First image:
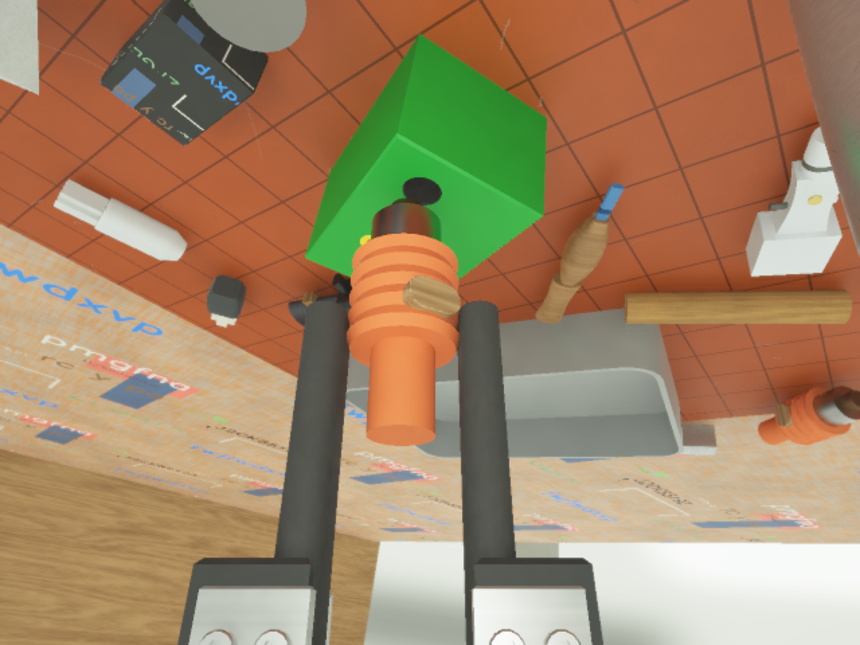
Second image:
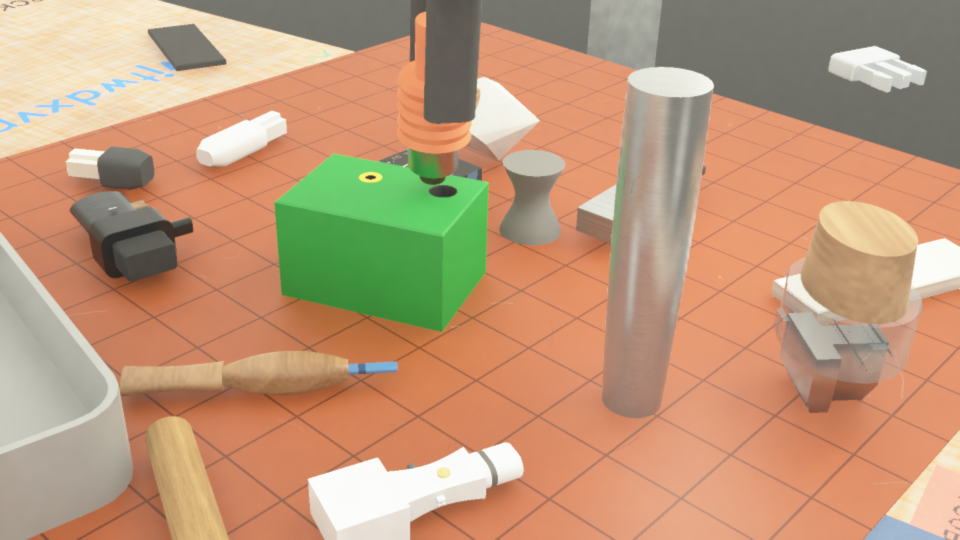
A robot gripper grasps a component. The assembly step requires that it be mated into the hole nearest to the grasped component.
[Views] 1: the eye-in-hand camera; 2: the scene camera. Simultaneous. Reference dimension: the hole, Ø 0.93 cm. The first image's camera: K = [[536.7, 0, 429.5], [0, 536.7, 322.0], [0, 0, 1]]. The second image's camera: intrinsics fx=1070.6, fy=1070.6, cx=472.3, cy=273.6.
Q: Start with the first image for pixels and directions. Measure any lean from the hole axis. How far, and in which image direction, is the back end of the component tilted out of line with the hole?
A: 7° to the right

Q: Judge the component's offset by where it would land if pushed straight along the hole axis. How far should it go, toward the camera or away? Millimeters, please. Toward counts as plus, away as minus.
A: +4 mm

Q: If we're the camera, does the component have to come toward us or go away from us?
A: toward us

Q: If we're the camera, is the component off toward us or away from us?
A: away from us

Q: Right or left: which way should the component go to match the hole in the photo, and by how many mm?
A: Right, 3 mm

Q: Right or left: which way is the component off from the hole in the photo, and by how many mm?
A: Left, 3 mm

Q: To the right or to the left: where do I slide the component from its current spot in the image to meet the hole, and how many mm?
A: To the right, 3 mm
